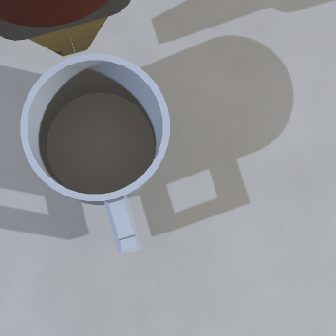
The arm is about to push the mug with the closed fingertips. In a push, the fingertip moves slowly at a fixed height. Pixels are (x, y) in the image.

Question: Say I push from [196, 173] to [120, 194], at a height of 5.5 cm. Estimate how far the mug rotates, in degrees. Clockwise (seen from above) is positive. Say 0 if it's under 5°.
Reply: 31

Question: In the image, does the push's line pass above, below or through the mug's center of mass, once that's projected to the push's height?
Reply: Below it

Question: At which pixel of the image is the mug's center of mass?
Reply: [101, 149]

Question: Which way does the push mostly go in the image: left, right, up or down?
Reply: left
